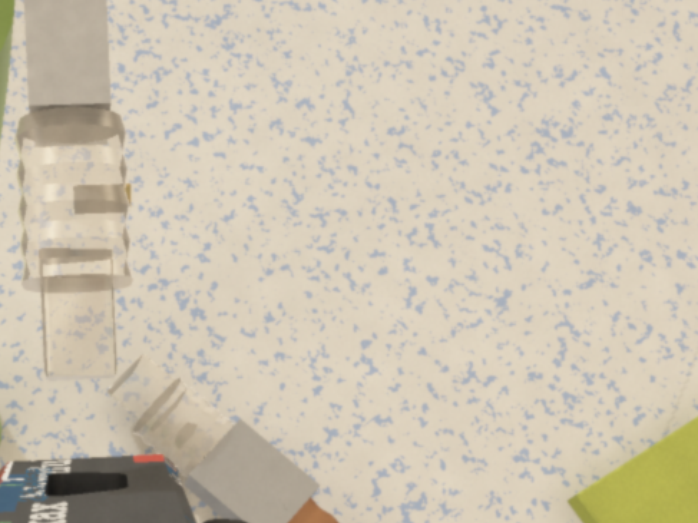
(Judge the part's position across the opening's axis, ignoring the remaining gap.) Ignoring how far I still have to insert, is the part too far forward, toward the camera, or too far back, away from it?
It's too far forward.
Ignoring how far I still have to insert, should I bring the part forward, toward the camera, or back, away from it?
I should bring it back.
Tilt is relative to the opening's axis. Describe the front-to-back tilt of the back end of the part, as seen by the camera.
Leaning away from the camera
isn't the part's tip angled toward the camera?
yes
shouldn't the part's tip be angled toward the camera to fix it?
no
